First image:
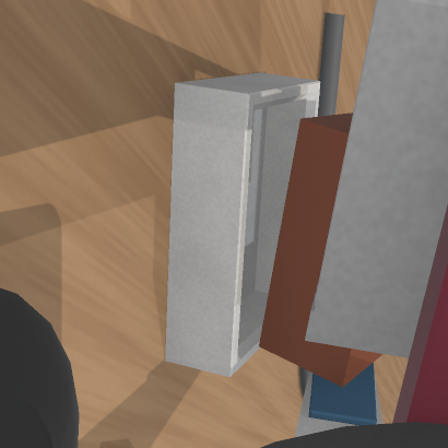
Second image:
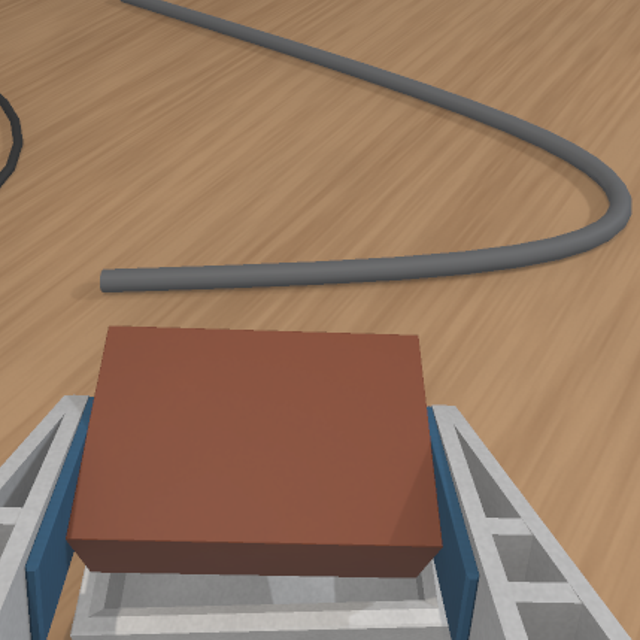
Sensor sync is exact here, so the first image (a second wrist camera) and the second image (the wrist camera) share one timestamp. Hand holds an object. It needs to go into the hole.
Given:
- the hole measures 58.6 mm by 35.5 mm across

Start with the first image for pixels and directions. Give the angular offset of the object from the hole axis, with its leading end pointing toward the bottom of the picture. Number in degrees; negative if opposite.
-9
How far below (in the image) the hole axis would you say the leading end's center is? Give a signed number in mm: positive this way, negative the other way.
-0.6
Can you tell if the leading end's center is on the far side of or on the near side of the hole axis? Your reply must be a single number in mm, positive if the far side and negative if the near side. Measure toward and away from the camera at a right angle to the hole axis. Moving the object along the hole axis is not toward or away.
0.1
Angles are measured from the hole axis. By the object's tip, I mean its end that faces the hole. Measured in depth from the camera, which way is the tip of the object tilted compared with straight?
Away from the camera
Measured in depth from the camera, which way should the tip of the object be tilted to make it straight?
Toward the camera
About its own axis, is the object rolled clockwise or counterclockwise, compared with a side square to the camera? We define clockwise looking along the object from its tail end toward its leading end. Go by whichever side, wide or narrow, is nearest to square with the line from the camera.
Counterclockwise
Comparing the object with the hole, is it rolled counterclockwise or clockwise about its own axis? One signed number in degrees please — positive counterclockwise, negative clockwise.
-1
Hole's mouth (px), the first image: (279, 218)
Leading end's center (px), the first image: (317, 223)
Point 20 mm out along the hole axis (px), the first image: (353, 233)
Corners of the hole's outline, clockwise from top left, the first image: (256, 113), (313, 99), (296, 299), (241, 351)
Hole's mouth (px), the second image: (265, 498)
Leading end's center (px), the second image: (258, 470)
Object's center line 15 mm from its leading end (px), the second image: (259, 444)
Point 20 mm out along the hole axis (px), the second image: (257, 444)
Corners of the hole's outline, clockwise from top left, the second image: (136, 420), (401, 411), (425, 595), (101, 604)
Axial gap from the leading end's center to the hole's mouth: 10.2 mm
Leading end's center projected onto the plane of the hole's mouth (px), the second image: (263, 497)
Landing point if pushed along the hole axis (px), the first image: (279, 216)
